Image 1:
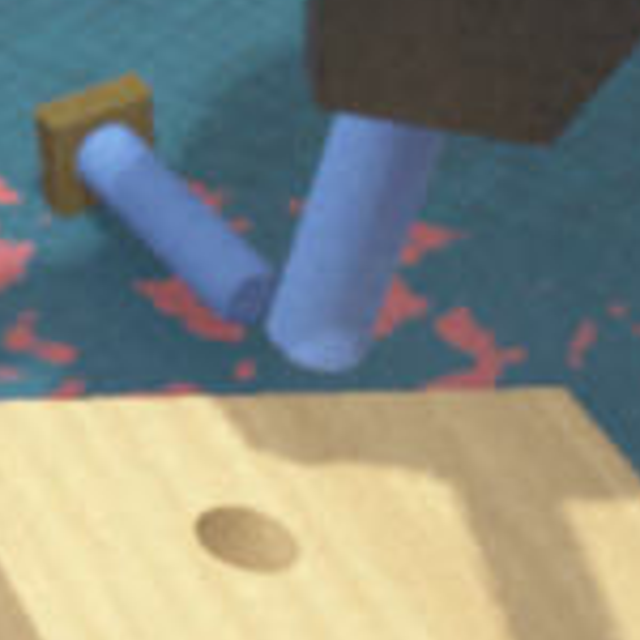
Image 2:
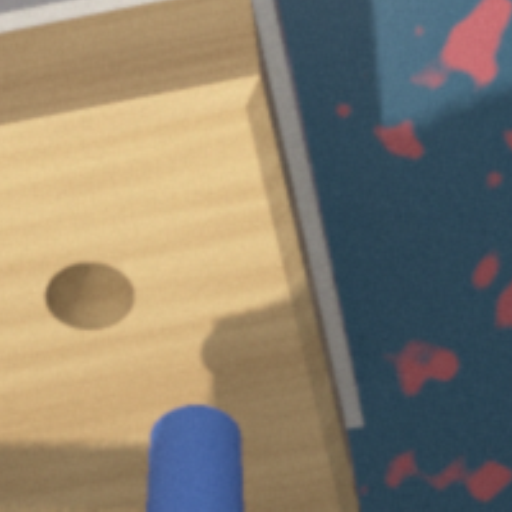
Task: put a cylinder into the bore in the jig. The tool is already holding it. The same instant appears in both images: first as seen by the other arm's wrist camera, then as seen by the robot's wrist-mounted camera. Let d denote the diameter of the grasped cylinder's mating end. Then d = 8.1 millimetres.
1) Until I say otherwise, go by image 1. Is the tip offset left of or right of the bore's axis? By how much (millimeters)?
Right, 0.1 mm

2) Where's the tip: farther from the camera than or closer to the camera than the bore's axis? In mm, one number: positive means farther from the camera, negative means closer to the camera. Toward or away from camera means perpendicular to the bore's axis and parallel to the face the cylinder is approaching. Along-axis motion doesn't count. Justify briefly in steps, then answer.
Image 1: tip at [313, 349], bore at [247, 538]
Image 2: tip at [195, 428], bore at [90, 296]
Let g be the gap along the axis, d the offset away from image 1's camera, and s the offset to the right in image 1
s ≈ 0.1 mm
In image 1 it looks 15.7 mm out along the axis: 0.83 g + 0.56 d = 15.7
In image 2 it looks 10.2 mm across the axis (right is positive): 0.95 d - 0.31 s = 10.2
Solving: g = 11.6 mm, d = 10.8 mm
=> 10.8
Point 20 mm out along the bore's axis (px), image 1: [319, 323]
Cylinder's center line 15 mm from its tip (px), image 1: [369, 186]
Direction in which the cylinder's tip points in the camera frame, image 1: [-0.30, 0.75, 0.59]
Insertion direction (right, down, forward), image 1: [-0.30, 0.76, 0.57]
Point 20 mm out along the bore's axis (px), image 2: [74, 478]
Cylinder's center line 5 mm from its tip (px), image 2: [195, 477]
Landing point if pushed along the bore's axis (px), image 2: [193, 329]
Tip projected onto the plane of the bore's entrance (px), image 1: [273, 468]
